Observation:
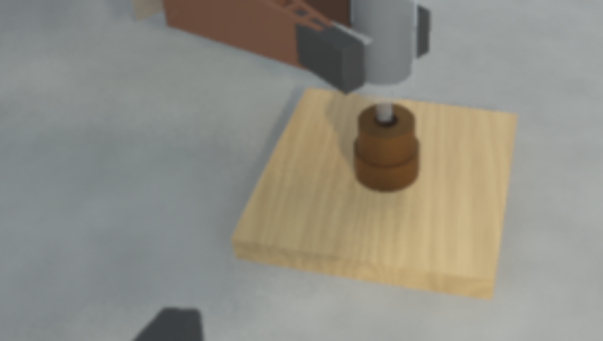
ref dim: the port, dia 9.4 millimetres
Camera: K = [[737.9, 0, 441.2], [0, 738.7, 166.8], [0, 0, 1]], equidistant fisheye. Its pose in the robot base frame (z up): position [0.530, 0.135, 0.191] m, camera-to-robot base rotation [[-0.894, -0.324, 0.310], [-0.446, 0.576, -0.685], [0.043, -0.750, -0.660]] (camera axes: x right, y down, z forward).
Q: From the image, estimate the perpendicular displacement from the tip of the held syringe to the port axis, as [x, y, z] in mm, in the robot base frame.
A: [-0.1, -1.3, 0.0]
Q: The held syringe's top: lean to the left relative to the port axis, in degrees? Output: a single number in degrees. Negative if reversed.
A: 0
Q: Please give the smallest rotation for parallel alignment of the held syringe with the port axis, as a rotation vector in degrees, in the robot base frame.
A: [0, 0, 0]
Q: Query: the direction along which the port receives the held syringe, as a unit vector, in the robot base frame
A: [0.00, 0.00, -1.00]
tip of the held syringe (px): [384, 117]
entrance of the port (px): [386, 120]
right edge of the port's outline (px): [399, 120]
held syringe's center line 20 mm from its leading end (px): [384, 72]
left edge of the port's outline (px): [373, 120]
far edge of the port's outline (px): [386, 112]
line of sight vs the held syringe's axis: 52 degrees
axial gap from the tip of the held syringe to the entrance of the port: 2.2 mm
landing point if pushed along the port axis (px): [384, 121]
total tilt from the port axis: 0 degrees
